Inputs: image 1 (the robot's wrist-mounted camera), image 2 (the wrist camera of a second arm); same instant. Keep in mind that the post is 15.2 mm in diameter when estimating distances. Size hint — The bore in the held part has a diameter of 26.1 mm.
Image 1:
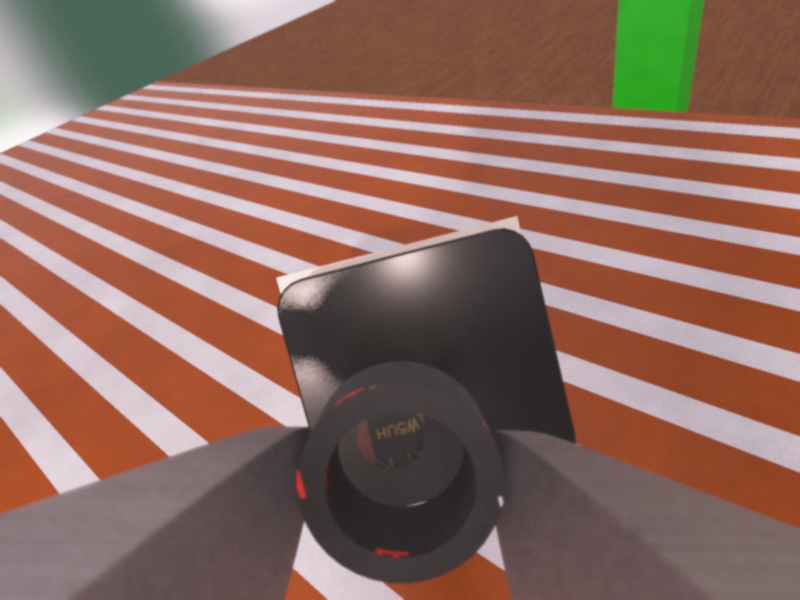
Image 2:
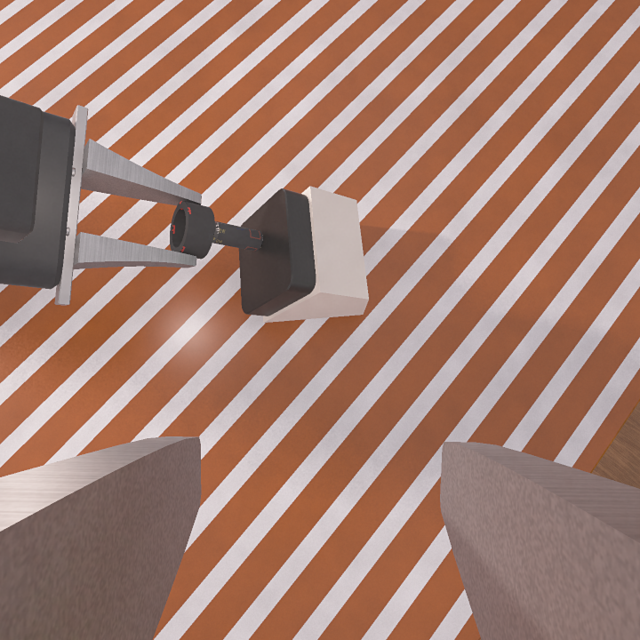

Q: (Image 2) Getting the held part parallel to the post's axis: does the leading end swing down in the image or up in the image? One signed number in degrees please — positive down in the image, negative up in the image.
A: 0

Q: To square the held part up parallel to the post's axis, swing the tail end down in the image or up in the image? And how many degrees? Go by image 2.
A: 0°

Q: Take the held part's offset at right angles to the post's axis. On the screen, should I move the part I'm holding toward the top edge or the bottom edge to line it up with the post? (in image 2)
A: top

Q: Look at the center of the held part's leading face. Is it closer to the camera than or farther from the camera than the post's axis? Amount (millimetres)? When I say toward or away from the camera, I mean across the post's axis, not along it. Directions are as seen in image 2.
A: closer, 1.2 mm
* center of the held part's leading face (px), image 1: (401, 446)
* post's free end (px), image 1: (391, 439)
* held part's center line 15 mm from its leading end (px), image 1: (400, 477)
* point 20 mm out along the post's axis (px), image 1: (388, 480)
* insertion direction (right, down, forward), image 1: [0.01, -0.09, 1.00]
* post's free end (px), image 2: (211, 231)
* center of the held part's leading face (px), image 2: (204, 233)
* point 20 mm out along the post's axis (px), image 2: (183, 225)
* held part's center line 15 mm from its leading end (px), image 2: (183, 228)
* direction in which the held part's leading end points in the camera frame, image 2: [0.81, 0.08, 0.58]
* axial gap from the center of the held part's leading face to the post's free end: 5.4 mm
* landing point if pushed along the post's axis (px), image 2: (211, 234)
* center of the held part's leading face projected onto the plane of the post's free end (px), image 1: (401, 436)

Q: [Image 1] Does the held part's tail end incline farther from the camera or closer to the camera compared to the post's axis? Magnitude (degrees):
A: 0°
